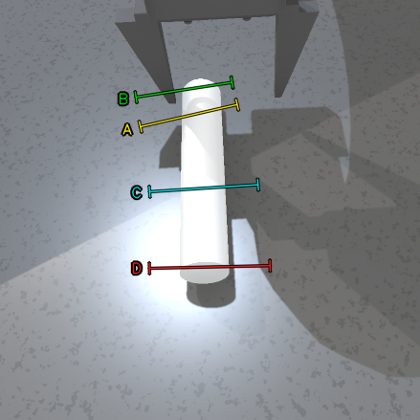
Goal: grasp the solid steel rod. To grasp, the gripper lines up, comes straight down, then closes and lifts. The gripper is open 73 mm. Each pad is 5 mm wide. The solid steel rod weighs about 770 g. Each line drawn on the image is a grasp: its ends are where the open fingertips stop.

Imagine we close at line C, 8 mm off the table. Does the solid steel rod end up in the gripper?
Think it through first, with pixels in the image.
Open fingertips: (149, 191) and (258, 184)
Way in: clear.
The fingers overlap it by 21 mm from their tips.
Width at the pads: 28 mm
Once gripped, the pads press on it head-on.
Weight: about 770 g
Center of mass: (202, 171), 9 mm horizontally from the middle of where it's gripped
The pads can hold that.
Answer: Yes.
